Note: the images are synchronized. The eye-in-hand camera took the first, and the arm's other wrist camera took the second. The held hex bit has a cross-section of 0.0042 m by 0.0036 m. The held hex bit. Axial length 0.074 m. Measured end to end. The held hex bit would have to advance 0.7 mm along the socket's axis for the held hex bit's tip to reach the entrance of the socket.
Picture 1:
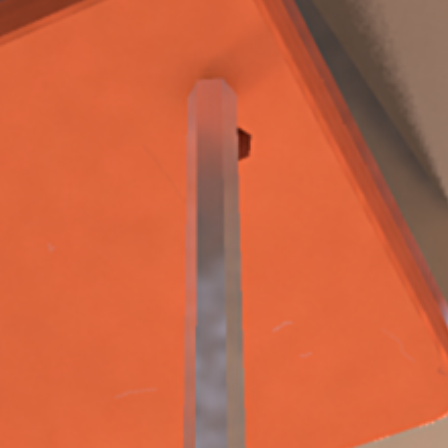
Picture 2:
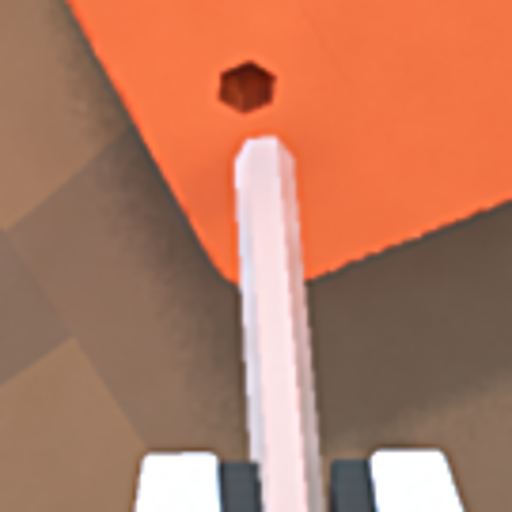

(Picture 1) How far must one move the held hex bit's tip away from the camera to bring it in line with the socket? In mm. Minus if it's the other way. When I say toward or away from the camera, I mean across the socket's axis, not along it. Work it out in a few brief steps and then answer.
Picture 1: leading end at (211, 95), socket at (227, 144)
Picture 2: leading end at (263, 158), socket at (247, 88)
Let g be the gap along the axis, d the offset away from picture 1's camera, and s the offset to the right in picture 1
s ≈ -1.4 mm
In picture 1 it looks -4.1 mm out along the axis: 0.56 g + 0.83 d + 0.01 s = -4.1
In picture 2 it looks 5.2 mm out along the axis: 0.51 g - 0.85 d - 0.11 s = 5.2
Solving: g = 0.8 mm, d = -5.5 mm
Answer: 5.5
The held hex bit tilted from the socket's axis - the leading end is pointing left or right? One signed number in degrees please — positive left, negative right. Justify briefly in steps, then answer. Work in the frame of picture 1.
Leading end at (211, 95)
30 mm back along its center line: (213, 348)
If it were straight, that would be at (205, 328)
The difference has a component of 8.9 px right
At about 14.19 px/mm, that's 8.9 / 14.19 = 0.6 mm
Its rear end leans asin(0.6 / 30) = 1° that way, so its leading end points left
Answer: 1
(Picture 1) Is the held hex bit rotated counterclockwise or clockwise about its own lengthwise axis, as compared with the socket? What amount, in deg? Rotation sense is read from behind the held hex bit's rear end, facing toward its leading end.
clockwise, 20°
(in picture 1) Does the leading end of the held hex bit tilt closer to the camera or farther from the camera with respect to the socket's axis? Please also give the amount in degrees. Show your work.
Leading end at (211, 95)
30 mm back along its center line: (213, 348)
If it were straight, that would be at (205, 328)
The difference has a component of 20.5 px farther from the camera
At about 10.61 px/mm, that's 20.5 / 10.61 = 1.9 mm
Its rear end leans asin(1.9 / 30) = 4° that way, so its leading end points closer to the camera
Answer: closer, 4°
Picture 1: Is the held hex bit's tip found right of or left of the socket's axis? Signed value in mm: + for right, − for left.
-1.4
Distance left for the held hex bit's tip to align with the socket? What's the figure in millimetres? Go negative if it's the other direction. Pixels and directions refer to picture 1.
-1.4
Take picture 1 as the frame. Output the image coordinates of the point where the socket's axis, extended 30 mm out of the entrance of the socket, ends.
(224, 379)
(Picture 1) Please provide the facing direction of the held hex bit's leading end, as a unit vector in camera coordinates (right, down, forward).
[-0.02, -0.71, 0.70]
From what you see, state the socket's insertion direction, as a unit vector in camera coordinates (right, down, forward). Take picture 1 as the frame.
[0.00, -0.67, 0.75]
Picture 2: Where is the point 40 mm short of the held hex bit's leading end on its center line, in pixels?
(286, 470)
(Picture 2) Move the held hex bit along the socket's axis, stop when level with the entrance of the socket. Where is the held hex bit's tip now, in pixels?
(263, 153)
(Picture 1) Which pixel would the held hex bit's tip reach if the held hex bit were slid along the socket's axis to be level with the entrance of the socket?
(212, 90)
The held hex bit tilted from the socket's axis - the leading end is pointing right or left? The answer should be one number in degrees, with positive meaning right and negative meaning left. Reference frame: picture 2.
1
